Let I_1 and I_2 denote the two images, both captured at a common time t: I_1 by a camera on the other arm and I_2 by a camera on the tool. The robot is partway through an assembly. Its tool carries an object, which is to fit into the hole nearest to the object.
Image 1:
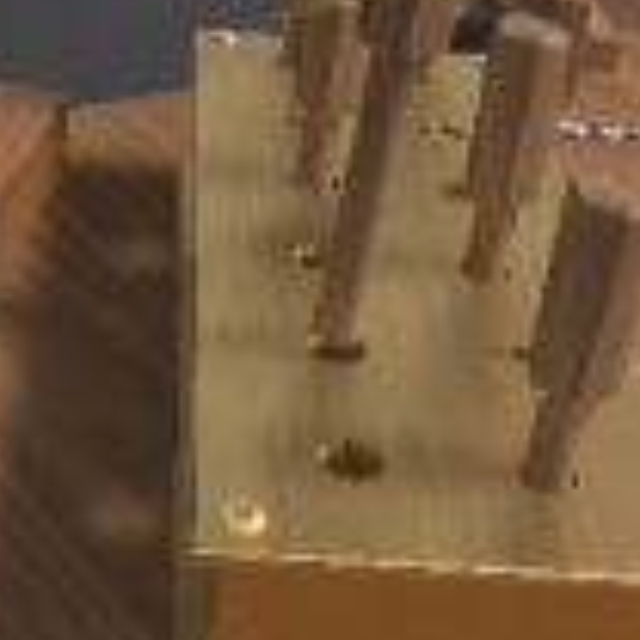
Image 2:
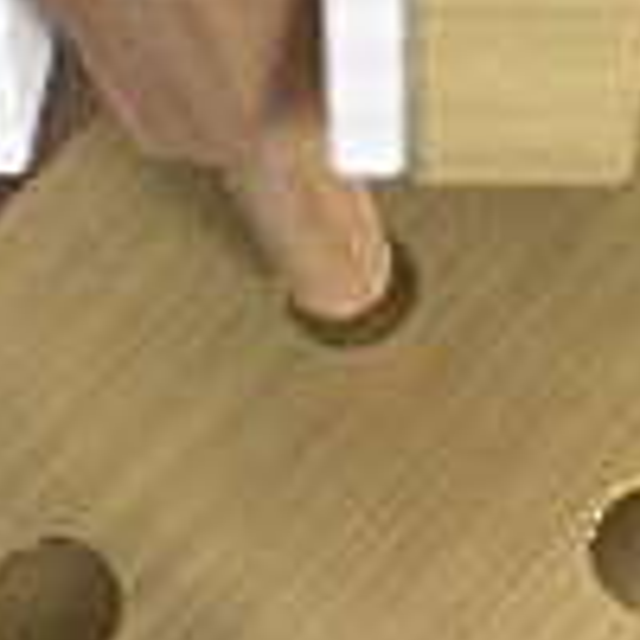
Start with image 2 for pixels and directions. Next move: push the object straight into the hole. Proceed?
Not yet. Swing the object's top 4 degrees to the far side, pivoting on its tip. Then slide it straight in.
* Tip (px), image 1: [334, 331]
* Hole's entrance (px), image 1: [336, 347]
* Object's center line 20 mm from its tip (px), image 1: [365, 198]
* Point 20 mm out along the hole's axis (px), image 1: [358, 210]
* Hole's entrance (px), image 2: [349, 282]
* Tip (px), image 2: [337, 264]
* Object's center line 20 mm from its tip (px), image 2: [297, 178]
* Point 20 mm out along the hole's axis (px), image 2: [313, 170]
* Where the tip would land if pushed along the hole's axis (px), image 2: [341, 276]
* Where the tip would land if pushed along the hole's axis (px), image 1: [332, 347]
